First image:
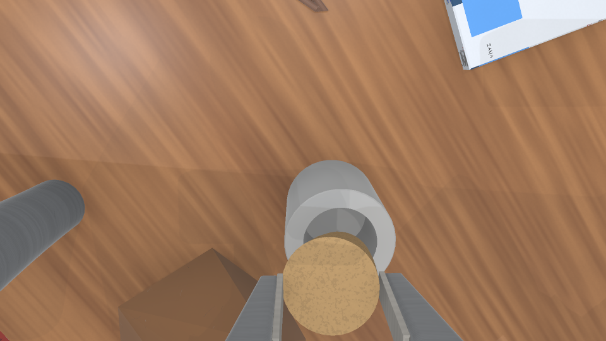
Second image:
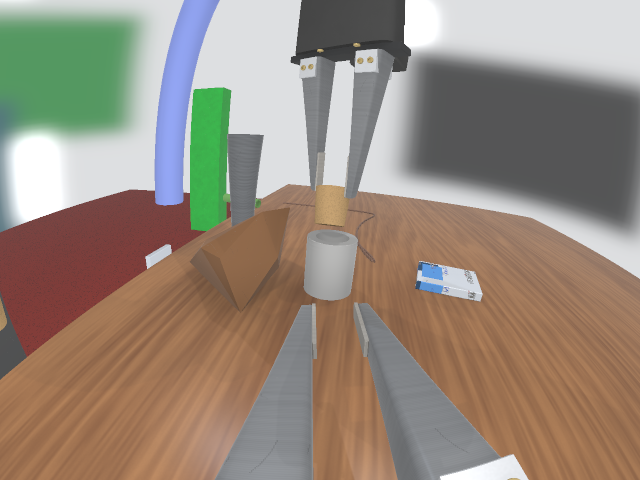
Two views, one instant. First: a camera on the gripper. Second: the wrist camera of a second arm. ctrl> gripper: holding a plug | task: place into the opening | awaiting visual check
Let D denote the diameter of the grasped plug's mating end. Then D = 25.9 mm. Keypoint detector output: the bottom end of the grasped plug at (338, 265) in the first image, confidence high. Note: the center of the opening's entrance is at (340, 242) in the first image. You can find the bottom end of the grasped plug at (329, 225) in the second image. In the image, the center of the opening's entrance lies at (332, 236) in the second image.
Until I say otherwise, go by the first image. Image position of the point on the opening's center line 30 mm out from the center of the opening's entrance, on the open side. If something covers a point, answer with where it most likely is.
(349, 283)
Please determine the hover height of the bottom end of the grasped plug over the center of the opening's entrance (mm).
10.1 mm
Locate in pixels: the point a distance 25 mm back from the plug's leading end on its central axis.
(331, 282)
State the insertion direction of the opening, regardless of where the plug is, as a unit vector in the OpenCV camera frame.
[-0.02, -0.25, 0.97]
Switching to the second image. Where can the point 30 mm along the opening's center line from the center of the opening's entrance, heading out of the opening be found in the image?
(336, 199)
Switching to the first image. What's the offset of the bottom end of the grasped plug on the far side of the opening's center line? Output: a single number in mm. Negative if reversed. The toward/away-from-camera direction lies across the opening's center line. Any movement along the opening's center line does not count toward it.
3.6
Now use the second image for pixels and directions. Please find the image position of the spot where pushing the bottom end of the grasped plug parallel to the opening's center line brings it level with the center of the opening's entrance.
(328, 237)
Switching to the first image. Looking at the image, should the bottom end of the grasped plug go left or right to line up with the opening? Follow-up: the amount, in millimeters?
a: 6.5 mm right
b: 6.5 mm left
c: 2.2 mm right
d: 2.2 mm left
c
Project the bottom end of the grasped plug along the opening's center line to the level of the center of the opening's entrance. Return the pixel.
(336, 253)
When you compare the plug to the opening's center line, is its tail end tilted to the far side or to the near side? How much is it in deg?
Near side, 17 degrees
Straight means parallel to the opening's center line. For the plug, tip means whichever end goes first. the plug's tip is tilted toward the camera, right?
no
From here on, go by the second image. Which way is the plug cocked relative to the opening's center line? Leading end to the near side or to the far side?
Near side
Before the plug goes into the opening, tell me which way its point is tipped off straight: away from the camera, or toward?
Toward
